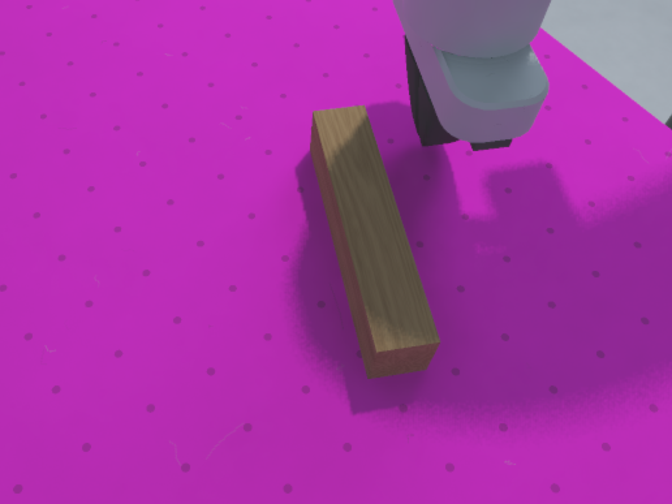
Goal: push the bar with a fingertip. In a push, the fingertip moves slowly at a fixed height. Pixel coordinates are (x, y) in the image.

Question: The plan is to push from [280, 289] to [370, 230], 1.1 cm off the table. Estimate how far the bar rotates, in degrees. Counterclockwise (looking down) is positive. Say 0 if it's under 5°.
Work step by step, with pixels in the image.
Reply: In the image, it goes mostly right.
The center of mass is at [366, 232]. Projected to the push's height, it's at [364, 237].
The push's line passes through the center of mass.
Pushing right, through the center of mass, slides it with almost no turn.
Answer: 0
